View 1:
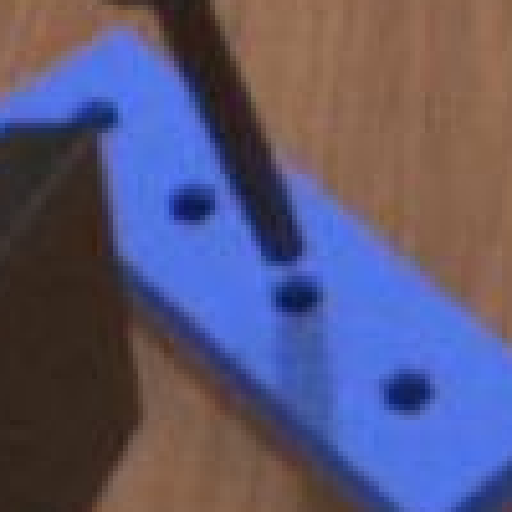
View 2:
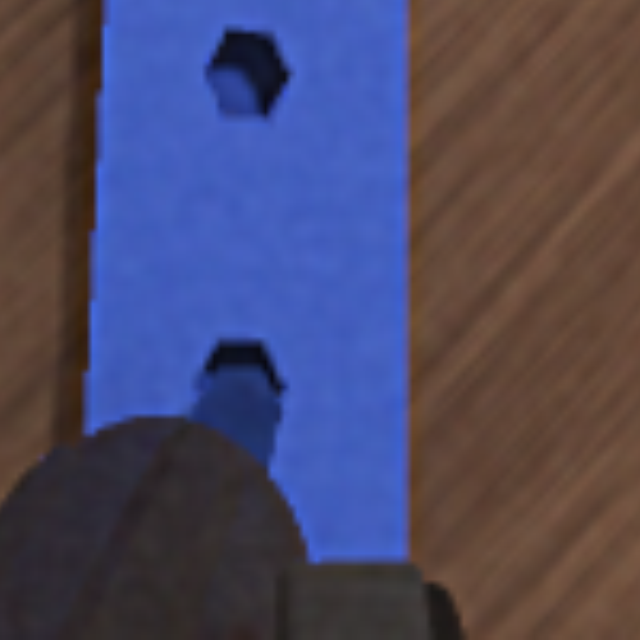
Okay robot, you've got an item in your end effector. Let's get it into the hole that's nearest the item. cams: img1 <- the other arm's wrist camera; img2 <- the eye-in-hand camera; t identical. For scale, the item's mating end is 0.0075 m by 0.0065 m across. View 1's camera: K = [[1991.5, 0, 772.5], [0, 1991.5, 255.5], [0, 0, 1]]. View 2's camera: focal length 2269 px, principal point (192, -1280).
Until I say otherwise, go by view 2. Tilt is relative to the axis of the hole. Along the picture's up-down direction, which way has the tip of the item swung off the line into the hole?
Downward
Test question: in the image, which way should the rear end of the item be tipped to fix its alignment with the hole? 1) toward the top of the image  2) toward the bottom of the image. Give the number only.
2
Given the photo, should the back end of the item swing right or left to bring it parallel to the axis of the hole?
right
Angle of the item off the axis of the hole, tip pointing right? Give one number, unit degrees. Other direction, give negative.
6.2
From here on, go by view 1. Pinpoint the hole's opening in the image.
(296, 294)
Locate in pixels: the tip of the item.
(285, 251)
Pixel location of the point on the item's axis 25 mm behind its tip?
(240, 146)
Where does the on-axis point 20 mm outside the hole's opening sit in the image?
(281, 212)
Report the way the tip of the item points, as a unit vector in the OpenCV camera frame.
[0.05, 0.58, 0.81]
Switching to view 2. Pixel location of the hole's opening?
(238, 390)
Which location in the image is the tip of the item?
(241, 410)
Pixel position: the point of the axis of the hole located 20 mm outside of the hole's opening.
(244, 458)
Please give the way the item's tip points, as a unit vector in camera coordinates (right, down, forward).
[0.10, 0.46, 0.88]
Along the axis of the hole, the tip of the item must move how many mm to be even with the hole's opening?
10.0 mm
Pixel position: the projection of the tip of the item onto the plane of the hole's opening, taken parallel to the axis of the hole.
(238, 378)
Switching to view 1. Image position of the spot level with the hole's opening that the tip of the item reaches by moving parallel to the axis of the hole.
(292, 291)
